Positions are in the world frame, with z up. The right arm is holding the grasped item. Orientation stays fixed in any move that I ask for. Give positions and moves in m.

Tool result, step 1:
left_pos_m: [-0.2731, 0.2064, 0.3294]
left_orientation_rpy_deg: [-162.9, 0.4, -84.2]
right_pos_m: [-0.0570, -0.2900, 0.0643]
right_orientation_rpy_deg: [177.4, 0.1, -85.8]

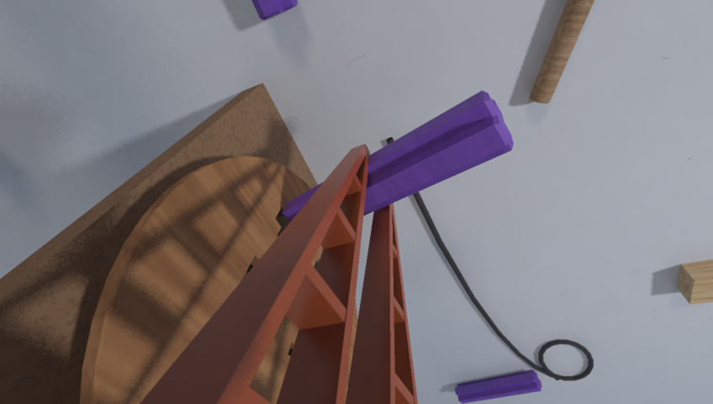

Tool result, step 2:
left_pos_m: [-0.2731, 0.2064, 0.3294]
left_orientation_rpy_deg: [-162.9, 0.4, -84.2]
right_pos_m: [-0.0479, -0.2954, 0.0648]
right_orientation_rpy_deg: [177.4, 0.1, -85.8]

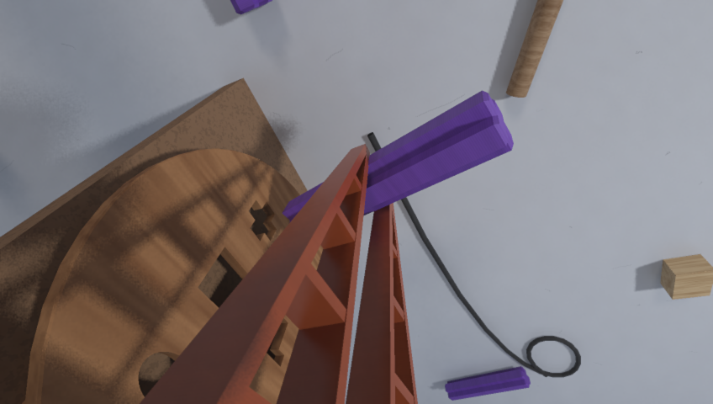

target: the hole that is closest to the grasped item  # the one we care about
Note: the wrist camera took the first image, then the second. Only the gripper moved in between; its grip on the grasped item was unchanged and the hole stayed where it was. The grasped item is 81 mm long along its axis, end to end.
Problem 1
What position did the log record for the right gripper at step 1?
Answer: [-0.0570, -0.2900, 0.0643]
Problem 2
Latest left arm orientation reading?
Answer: [-162.9, 0.4, -84.2]
